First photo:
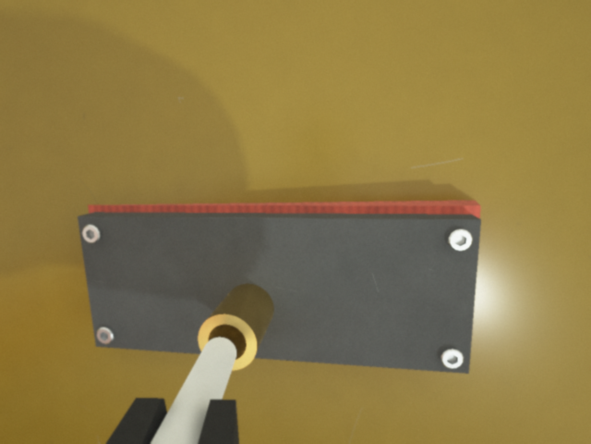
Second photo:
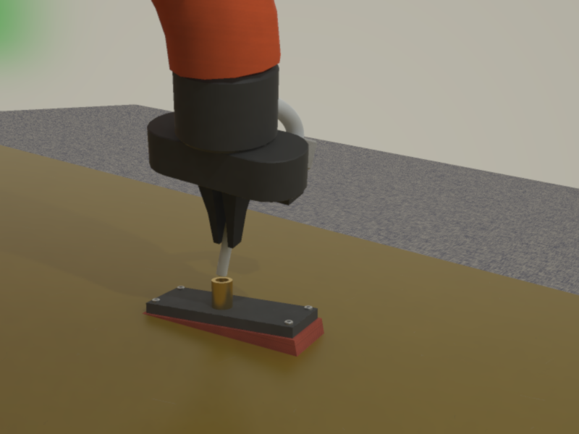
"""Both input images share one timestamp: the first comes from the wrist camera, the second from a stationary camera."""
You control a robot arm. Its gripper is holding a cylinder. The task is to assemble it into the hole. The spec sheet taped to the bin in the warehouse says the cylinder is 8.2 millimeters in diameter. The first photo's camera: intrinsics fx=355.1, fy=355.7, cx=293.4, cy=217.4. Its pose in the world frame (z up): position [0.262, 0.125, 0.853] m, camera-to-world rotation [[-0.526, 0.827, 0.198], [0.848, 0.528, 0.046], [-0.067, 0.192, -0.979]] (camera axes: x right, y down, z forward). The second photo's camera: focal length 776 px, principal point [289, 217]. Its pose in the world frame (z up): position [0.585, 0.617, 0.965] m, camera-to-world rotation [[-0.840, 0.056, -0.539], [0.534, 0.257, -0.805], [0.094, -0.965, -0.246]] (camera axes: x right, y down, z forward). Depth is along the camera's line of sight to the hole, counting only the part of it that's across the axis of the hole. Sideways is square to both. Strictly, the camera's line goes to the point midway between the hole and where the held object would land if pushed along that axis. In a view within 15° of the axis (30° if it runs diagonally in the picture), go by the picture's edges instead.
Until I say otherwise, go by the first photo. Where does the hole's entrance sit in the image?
[227, 342]
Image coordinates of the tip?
[220, 352]
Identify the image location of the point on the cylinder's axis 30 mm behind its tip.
[182, 437]
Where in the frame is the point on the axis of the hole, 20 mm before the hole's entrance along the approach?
[194, 394]
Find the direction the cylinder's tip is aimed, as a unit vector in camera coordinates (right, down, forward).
[0.00, -0.09, 1.00]
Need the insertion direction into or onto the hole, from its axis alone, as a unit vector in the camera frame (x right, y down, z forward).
[0.16, -0.19, 0.97]
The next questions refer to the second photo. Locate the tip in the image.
[221, 275]
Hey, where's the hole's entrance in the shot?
[222, 280]
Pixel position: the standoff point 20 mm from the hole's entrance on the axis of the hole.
[221, 254]
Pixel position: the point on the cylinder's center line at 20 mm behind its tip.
[225, 249]
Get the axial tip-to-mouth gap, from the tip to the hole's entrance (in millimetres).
3.8 mm
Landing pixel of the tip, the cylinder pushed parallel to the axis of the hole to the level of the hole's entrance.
[221, 280]
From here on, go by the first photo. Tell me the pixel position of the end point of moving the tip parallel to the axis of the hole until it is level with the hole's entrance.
[225, 344]
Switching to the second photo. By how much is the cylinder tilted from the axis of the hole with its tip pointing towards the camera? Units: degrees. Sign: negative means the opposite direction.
1
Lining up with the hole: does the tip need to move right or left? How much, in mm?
right, 0.6 mm
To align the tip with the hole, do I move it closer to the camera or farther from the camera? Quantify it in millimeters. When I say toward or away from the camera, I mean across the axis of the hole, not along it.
farther, 0.2 mm
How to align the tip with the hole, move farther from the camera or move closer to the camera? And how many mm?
farther, 0.2 mm
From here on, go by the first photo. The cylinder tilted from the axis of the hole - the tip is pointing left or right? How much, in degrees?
left, 4 deg
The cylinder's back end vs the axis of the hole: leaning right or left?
right
